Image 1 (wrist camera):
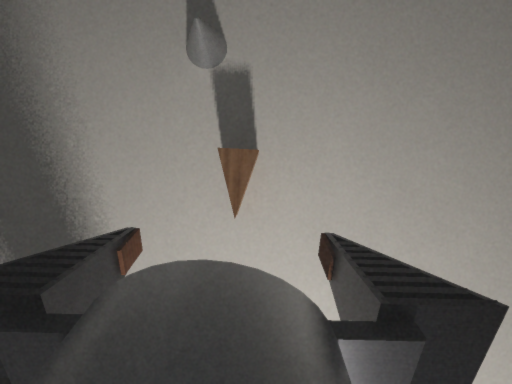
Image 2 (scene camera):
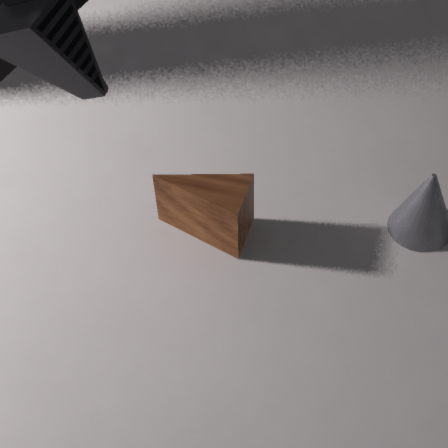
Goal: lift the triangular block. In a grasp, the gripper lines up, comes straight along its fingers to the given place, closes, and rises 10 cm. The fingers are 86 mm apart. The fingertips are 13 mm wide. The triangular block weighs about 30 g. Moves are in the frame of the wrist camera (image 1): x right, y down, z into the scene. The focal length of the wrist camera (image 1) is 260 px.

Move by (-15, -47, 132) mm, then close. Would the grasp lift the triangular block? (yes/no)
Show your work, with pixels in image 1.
Open fingertips: (185, 167) and (272, 170)
Their height above the table: 14 mm
Way in: clear.
The fingers overlap it by 33 mm from their tips.
Width at the pads: 30 mm
Once gripped, the pads press on it about 15° from head-on.
Weight: about 30 g
Center of mass: (238, 173)
The pads can hold that.
Answer: yes

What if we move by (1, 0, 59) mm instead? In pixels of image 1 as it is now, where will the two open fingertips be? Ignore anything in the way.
(179, 224) and (300, 227)

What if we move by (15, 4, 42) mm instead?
(192, 232) and (325, 236)

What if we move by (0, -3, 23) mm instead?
(159, 226) and (309, 230)

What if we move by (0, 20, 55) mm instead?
(176, 253) and (300, 257)

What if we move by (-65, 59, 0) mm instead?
(6, 362) and (185, 365)

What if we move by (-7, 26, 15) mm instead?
(140, 281) and (299, 286)

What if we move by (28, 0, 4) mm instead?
(200, 237) and (372, 242)

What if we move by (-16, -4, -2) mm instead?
(106, 230) and (286, 235)
